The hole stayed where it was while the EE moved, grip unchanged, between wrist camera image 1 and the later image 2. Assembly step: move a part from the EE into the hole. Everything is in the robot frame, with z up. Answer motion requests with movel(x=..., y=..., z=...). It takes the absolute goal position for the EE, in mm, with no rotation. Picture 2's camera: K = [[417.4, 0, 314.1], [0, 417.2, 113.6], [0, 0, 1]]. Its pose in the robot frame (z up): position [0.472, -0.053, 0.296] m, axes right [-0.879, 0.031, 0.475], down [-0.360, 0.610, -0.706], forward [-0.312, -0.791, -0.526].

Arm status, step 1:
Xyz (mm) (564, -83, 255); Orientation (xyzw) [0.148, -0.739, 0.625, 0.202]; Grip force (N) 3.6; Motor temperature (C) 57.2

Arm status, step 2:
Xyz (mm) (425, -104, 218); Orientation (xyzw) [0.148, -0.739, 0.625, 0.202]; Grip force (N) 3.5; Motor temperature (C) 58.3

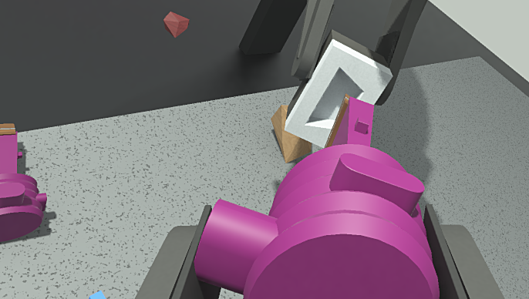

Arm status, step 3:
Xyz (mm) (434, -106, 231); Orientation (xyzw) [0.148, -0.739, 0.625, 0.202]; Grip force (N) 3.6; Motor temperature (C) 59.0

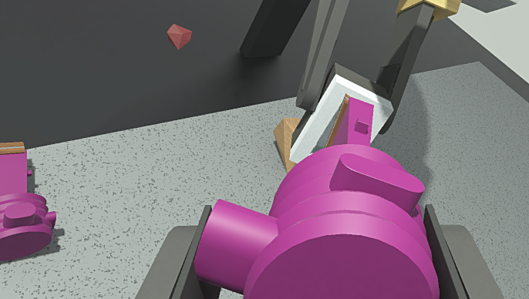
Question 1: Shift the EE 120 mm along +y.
movel(x=434, y=14, z=231)

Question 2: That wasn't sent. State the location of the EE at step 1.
(564, -83, 255)
